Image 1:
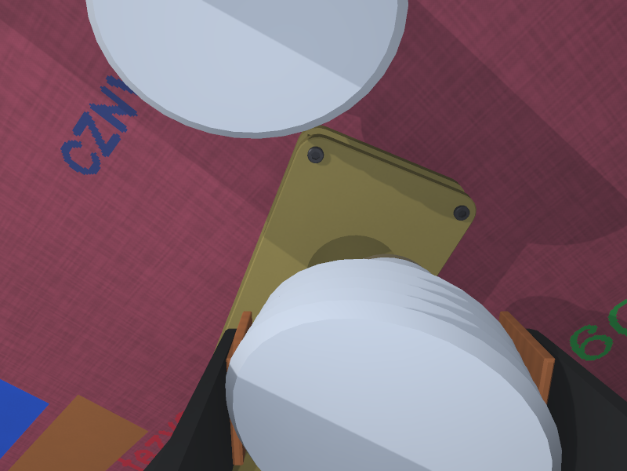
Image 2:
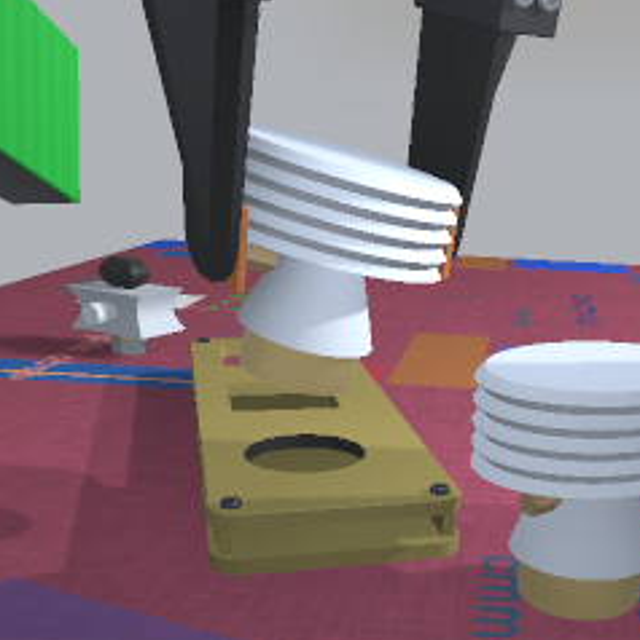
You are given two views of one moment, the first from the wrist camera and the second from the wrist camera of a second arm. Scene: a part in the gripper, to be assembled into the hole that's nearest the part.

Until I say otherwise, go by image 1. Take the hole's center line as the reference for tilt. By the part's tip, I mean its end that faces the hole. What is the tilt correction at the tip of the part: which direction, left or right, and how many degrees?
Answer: Left, 7.1°
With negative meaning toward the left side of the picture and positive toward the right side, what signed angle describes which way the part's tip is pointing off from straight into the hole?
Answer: +7.1°
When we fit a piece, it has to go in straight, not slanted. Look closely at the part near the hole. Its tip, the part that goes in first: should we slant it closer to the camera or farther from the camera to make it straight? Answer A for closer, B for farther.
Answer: A
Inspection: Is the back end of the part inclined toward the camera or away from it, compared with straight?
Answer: The back end is inclined 12.9° toward the camera.
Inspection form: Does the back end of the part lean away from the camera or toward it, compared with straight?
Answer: The back end leans 12.9° toward the camera.
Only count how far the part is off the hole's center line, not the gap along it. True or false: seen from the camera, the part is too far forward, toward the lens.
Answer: True
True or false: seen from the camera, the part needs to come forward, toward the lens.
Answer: False
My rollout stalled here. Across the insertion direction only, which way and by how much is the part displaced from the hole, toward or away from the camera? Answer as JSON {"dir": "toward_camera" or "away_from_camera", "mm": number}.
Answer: {"dir": "toward_camera", "mm": 7}
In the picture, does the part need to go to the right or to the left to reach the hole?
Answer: It needs to go to the left.
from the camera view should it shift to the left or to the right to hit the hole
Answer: to the left
